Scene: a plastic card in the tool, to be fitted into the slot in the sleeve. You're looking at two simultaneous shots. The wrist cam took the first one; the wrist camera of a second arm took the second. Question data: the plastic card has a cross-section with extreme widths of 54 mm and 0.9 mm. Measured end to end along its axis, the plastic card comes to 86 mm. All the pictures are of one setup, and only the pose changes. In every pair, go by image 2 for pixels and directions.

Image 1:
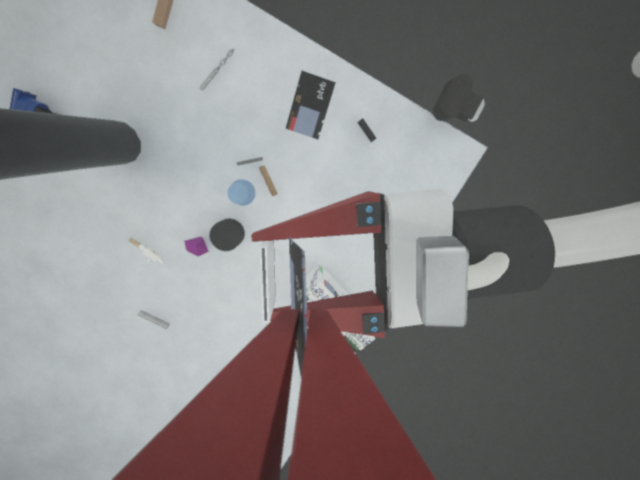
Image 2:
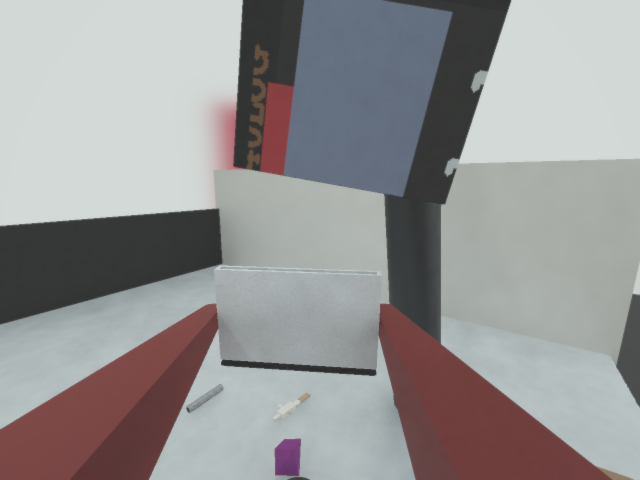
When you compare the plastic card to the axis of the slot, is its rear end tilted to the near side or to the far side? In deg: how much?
8.8° to the near side

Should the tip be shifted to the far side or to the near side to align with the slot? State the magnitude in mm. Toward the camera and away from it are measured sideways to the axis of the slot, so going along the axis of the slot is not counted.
22.8 mm to the far side

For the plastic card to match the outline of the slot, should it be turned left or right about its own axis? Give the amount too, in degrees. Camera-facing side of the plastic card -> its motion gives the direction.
1.2° left
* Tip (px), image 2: (338, 185)
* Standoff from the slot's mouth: 29.9 mm

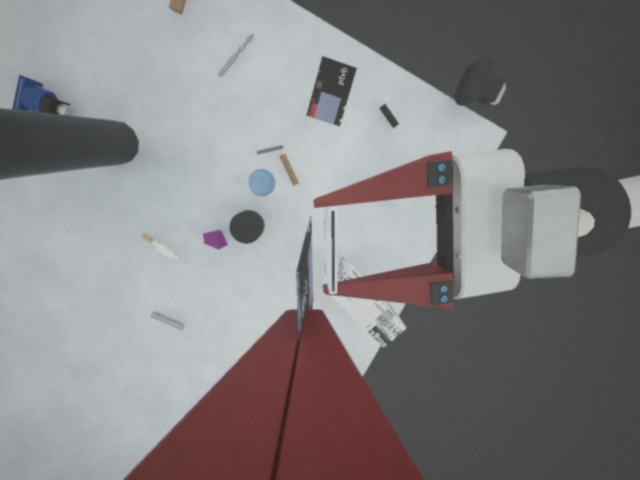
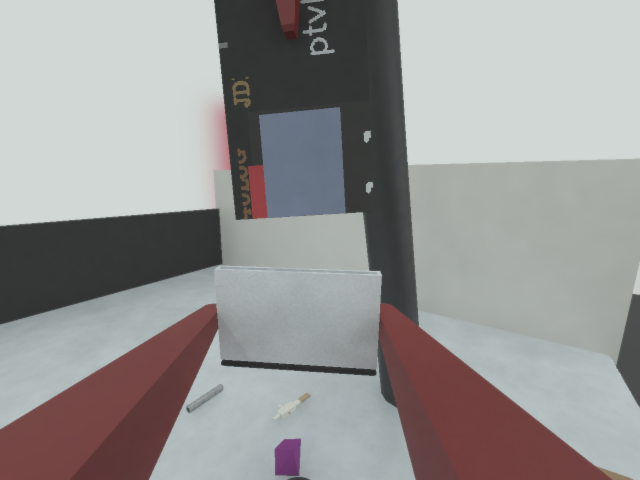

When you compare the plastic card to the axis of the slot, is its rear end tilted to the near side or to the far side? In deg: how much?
5.5° to the far side

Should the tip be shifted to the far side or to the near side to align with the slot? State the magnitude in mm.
14.7 mm to the near side

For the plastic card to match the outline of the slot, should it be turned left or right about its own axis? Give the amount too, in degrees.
0.0°
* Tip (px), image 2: (303, 215)
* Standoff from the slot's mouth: 17.2 mm

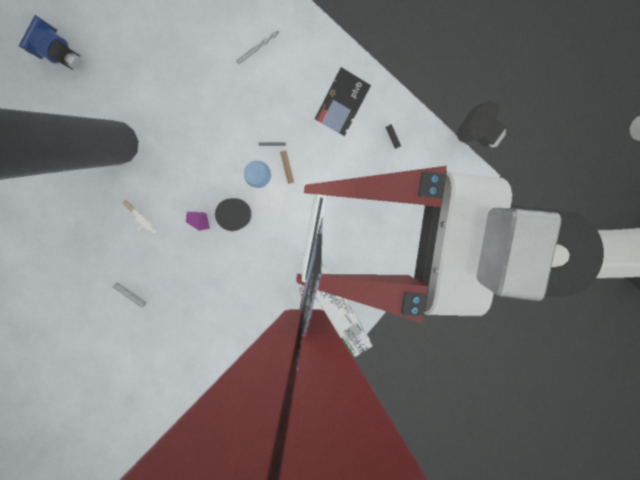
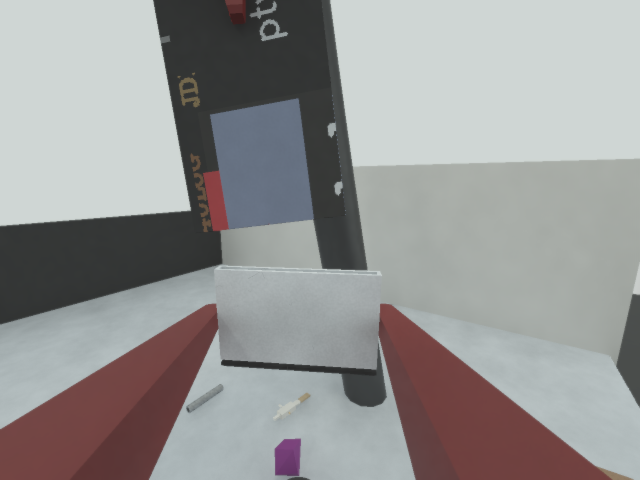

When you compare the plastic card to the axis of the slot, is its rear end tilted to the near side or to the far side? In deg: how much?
5.9° to the far side

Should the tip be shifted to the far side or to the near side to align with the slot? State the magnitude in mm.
2.8 mm to the near side

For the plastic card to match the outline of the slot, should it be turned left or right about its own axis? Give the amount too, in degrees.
2.7° right
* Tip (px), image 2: (267, 224)
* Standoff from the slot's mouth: 15.8 mm

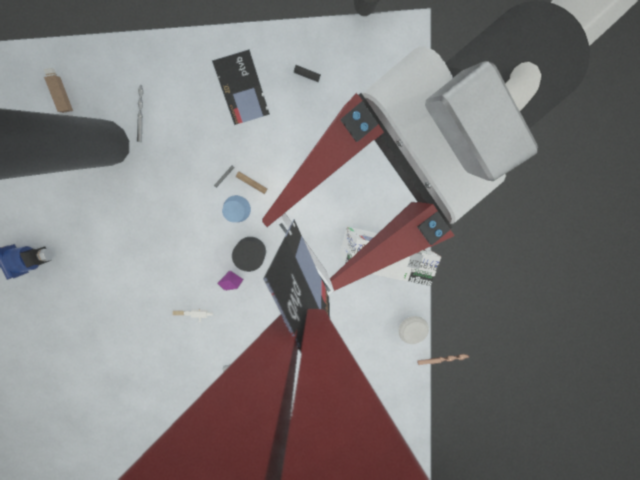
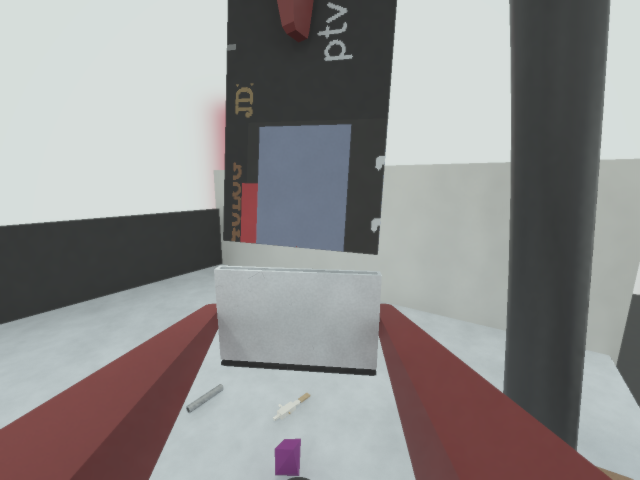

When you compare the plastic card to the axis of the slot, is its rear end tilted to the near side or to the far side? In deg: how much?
5.9° to the far side

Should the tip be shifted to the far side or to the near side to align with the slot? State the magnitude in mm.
4.0 mm to the far side

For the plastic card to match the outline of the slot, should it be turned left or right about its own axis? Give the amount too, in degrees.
11.1° right
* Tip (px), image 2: (294, 247)
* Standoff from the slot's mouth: 9.3 mm

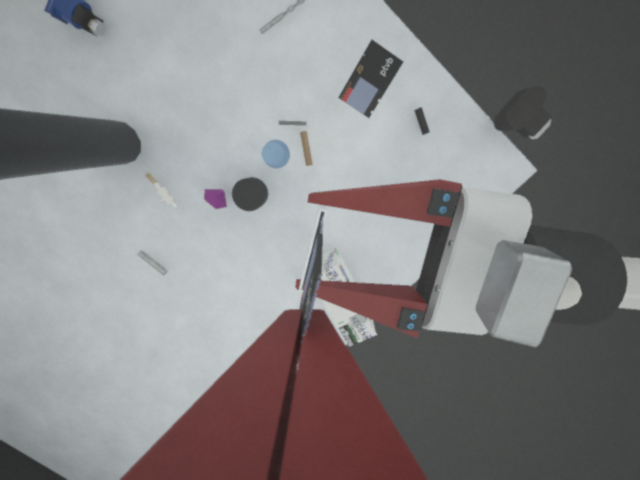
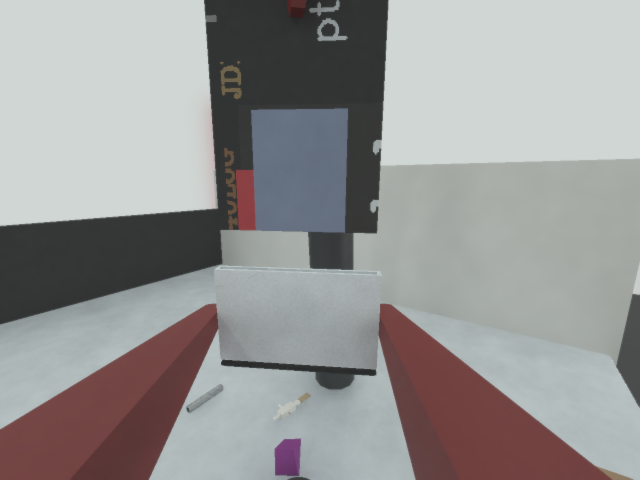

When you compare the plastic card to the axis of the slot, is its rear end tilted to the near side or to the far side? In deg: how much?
0.1° to the far side

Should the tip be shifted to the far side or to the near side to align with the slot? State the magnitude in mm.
0.1 mm to the far side

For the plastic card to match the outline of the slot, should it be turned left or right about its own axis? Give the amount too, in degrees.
0.0°
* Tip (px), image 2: (296, 231)
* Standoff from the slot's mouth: 13.9 mm
